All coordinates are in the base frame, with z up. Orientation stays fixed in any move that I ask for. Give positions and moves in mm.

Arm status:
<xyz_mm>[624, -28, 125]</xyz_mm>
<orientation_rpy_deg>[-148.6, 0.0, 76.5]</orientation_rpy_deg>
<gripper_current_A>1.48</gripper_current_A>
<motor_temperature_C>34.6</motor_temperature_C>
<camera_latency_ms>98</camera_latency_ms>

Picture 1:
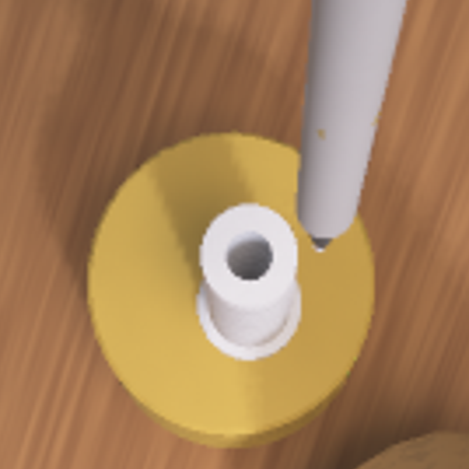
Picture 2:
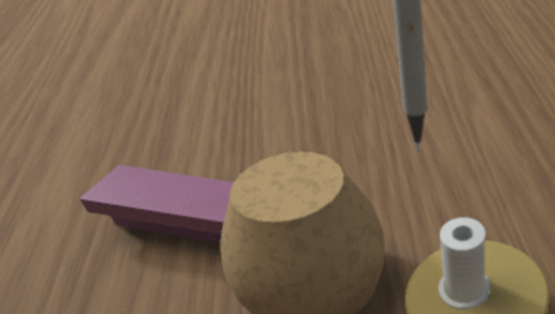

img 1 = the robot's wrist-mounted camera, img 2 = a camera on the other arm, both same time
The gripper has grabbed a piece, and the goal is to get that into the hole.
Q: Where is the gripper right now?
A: [624, -28, 125]
